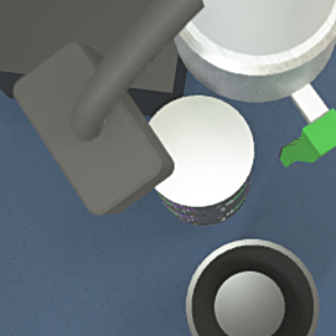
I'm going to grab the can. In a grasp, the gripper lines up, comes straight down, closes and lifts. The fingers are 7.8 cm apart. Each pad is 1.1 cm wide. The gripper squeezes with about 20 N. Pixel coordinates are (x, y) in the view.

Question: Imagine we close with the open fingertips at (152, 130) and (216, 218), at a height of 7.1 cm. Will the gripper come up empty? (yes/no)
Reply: no
